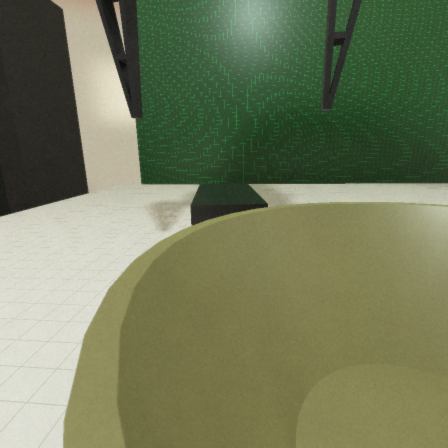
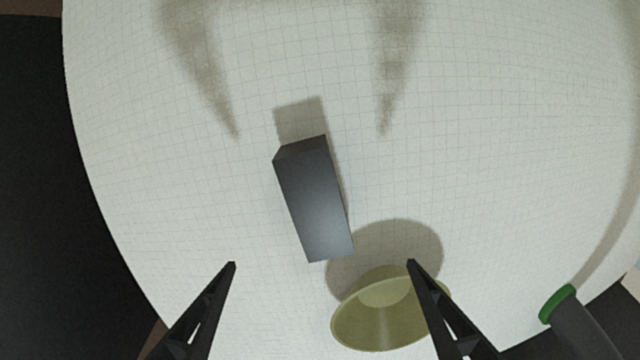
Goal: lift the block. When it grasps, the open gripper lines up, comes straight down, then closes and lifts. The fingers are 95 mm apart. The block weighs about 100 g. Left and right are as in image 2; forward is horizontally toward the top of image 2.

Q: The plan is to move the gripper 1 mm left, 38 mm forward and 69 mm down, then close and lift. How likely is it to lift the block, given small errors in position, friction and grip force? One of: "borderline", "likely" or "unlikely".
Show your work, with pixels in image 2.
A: Open fingertips: (253, 161) and (383, 159)
Their height above the table: 12 mm
Way in: clear.
The fingers overlap it by 28 mm from their tips.
Width at the pads: 35 mm
Once gripped, the pads press on it about 5° from head-on.
Weight: about 100 g
Center of mass: (316, 198), 28 mm horizontally from the middle of where it's gripped
The pads can hold that.
Answer: likely

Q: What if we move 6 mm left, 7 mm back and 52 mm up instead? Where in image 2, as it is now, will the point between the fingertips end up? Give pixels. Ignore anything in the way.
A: (307, 358)

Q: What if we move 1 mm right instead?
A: (323, 266)

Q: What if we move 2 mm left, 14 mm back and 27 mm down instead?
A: (318, 256)
